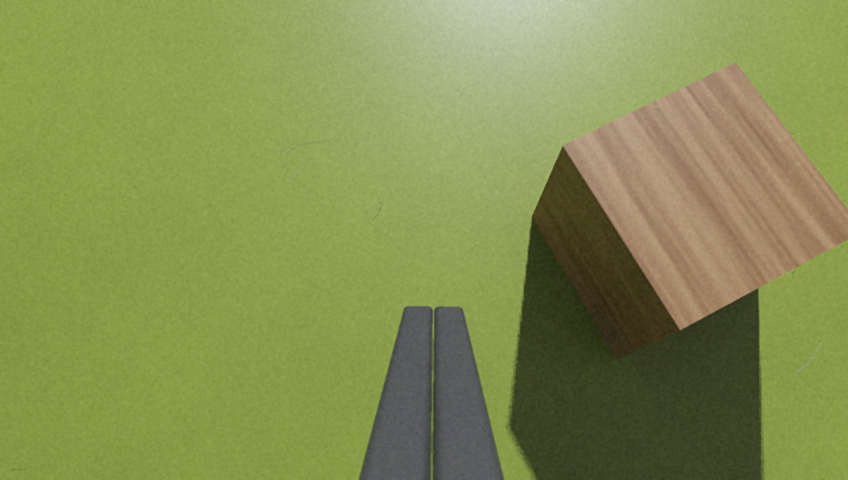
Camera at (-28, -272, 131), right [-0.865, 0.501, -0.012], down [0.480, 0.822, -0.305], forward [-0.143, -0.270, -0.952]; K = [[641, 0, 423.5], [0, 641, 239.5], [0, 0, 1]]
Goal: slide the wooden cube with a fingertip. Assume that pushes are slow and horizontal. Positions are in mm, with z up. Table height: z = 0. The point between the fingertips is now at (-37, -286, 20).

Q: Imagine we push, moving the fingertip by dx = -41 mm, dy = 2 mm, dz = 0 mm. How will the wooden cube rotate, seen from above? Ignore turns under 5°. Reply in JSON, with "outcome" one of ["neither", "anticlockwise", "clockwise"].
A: {"outcome": "neither"}

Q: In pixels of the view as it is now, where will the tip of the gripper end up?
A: (634, 239)

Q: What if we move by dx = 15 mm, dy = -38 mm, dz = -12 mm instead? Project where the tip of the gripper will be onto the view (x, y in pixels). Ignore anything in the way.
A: (275, 228)

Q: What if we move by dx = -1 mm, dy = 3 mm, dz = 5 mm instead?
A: (446, 352)

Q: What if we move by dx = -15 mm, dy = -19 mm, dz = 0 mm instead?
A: (451, 210)
